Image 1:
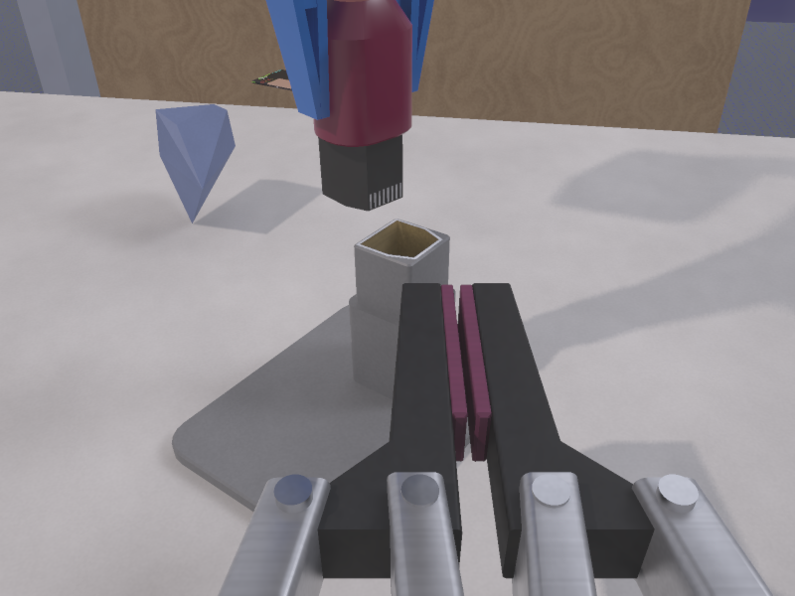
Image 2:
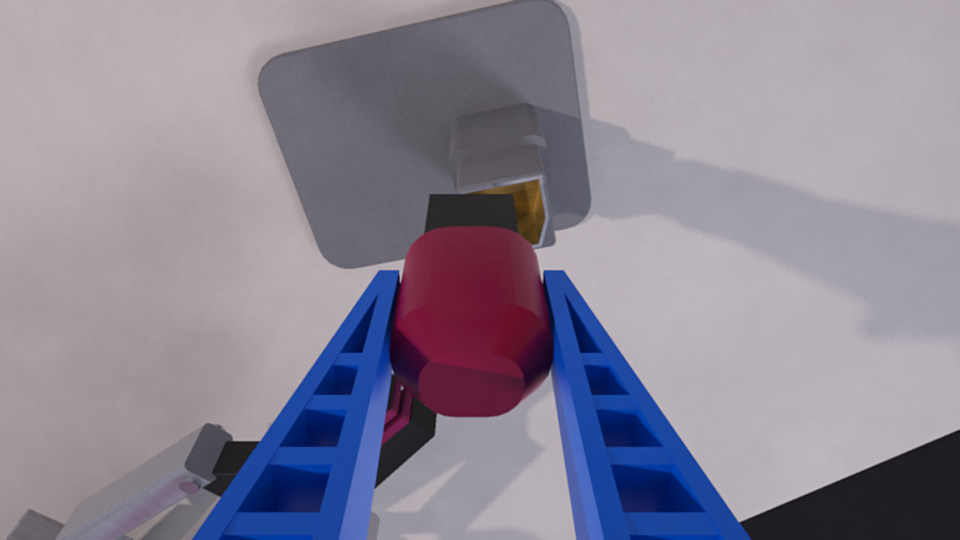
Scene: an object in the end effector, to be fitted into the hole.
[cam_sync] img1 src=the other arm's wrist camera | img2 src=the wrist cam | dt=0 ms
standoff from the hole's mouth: 13 mm
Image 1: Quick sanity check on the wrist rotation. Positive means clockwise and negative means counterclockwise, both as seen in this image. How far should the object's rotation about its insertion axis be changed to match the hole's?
-12°
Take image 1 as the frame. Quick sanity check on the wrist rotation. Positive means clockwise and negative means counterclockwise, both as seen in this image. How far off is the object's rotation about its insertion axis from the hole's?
12°
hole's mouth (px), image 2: (507,218)
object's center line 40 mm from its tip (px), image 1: (359,9)
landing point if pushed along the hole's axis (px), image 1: (368,244)
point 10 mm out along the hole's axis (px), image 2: (510,241)
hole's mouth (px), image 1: (402,240)
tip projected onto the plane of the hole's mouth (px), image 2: (471,199)
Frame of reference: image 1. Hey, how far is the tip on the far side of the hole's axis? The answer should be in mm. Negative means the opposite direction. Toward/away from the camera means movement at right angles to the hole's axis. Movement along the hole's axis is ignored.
-2
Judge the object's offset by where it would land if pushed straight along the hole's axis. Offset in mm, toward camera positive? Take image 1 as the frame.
2 mm
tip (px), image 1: (366,195)
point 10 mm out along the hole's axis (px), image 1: (402,202)
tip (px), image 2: (471,228)
